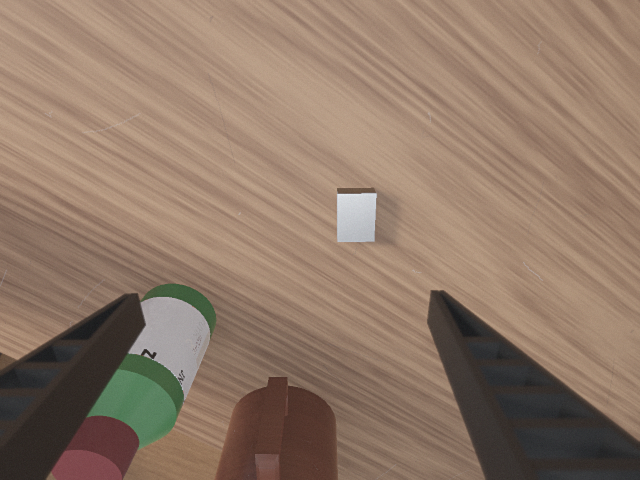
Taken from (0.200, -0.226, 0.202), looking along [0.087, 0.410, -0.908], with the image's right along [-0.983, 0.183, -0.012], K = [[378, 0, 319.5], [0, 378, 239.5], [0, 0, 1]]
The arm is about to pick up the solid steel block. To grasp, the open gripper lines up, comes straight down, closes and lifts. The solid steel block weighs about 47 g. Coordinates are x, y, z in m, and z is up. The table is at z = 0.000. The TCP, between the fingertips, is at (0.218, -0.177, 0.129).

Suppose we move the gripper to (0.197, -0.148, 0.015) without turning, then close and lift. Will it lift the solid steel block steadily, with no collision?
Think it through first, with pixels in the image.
Open fingertips: (294, 222) and (418, 220)
Their height above the table: 0.015 m
Way in: clear.
Between the pads: nothing. They close 0.005 m short of it.
Answer: No.

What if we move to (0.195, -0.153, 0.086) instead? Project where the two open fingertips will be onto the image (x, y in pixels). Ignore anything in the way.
(283, 283) and (469, 281)

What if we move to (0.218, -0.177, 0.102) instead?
(182, 255) and (405, 252)

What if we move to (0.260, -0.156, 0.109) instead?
(71, 347) and (282, 345)

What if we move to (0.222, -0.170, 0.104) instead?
(175, 282) and (395, 279)
